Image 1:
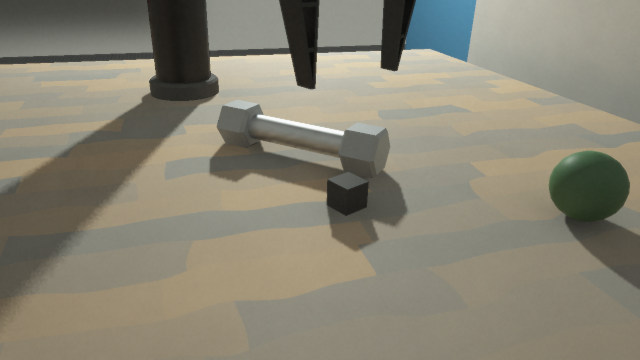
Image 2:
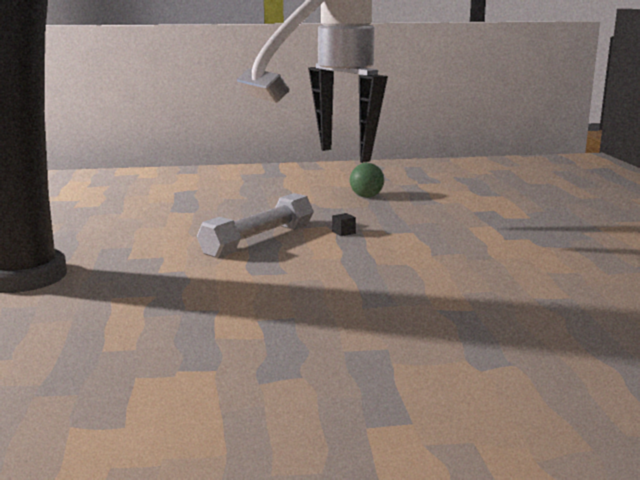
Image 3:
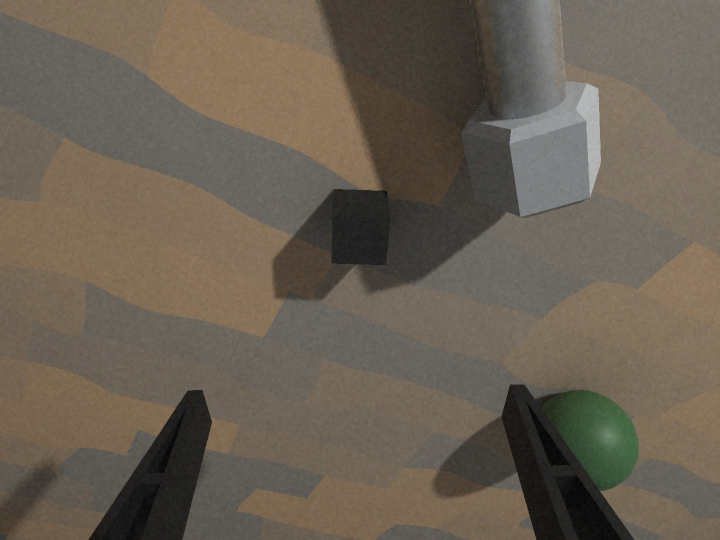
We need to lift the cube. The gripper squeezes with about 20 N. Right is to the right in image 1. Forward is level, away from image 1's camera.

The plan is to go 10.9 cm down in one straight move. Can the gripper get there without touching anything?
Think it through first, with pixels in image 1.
Path of the gripper's tip: (350, 77) to (343, 218)
Height above the table: 9.9 cm to -1.0 cm
After 9.9 cm, a finger hits the table at (373, 188).
Answer: No
